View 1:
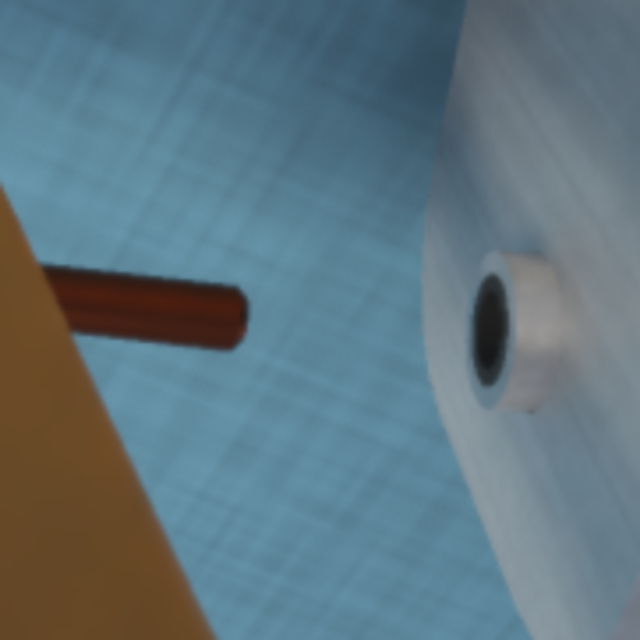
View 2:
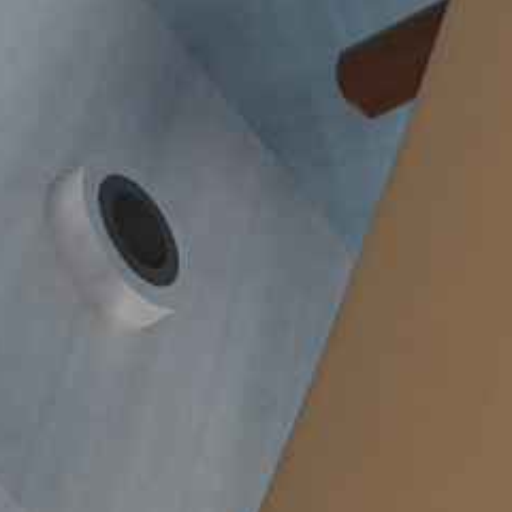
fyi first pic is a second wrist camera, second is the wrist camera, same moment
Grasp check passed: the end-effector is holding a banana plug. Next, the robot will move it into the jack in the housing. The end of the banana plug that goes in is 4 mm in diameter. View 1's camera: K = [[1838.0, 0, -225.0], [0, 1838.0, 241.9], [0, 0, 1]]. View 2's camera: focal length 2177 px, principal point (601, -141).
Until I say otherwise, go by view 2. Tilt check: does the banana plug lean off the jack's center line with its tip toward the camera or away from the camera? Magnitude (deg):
Toward, 1.5°

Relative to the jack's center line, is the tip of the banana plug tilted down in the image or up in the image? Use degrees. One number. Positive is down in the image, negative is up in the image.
-3.6

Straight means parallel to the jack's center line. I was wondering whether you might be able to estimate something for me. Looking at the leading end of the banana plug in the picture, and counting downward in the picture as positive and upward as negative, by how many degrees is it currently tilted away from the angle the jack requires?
-3.6°
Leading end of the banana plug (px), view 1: (243, 320)
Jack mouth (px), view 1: (490, 330)
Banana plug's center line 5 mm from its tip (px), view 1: (158, 310)
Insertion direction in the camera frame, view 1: [1.00, 0.05, -0.07]
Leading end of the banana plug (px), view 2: (349, 89)
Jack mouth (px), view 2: (139, 230)
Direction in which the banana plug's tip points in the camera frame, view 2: [-0.87, 0.46, 0.17]
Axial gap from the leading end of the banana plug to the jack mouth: 13.9 mm
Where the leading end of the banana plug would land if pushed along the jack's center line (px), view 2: (134, 218)
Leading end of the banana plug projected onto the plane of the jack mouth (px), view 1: (486, 333)

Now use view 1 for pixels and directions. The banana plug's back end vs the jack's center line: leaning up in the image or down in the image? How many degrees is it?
Up, 3.4°

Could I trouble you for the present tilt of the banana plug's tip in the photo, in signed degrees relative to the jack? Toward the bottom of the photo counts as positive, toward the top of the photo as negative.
+3.4°
